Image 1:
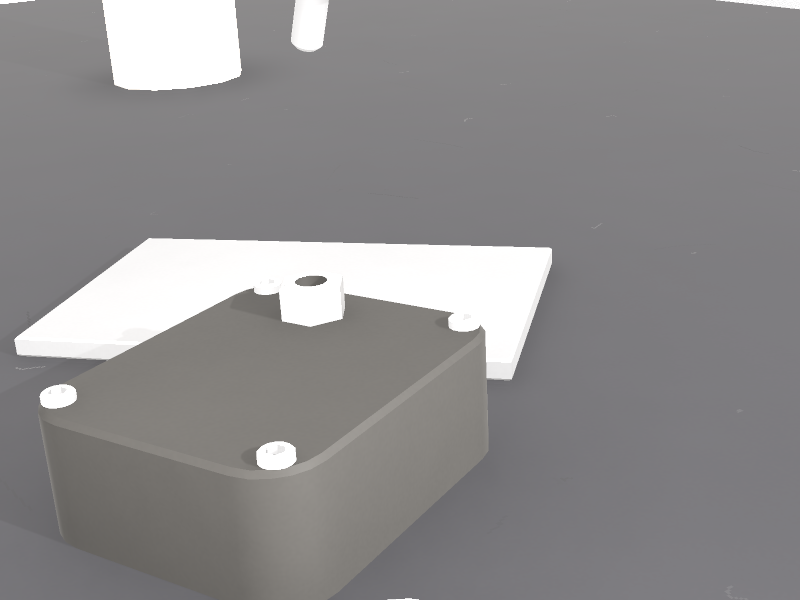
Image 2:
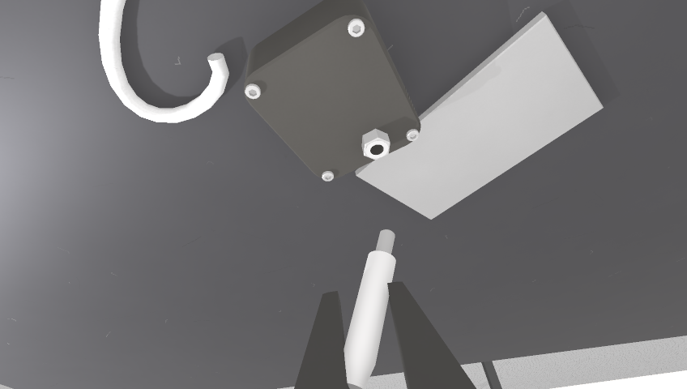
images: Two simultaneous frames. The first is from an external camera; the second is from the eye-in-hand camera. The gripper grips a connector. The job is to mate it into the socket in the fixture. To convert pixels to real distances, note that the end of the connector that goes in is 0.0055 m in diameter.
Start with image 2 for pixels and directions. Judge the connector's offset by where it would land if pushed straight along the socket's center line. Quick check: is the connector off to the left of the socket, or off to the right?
It's off to the left.
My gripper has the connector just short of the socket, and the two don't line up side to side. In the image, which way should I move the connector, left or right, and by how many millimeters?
Right, 4 mm
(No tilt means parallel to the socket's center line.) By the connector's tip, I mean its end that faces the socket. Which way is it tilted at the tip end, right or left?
right
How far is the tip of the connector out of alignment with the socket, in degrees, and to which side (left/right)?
22 degrees, right
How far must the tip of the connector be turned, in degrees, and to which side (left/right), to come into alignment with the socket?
22 degrees, left
